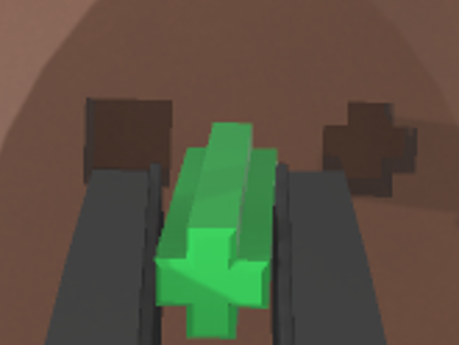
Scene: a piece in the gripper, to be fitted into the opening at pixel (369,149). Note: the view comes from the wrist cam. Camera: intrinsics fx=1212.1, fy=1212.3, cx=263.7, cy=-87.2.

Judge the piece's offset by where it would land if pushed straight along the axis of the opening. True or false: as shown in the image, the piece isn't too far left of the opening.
False

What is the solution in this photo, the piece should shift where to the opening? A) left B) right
B

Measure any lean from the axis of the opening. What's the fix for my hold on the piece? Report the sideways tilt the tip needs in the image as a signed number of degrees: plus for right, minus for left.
-3.1°

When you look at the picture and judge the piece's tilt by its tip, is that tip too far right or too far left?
The tip is too far right.

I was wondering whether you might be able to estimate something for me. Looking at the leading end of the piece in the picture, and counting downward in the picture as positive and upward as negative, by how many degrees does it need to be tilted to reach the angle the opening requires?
+7.0°

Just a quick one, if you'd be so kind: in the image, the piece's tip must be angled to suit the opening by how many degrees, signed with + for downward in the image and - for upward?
+7.0°

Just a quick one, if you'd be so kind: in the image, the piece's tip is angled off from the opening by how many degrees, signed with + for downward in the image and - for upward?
-7.0°
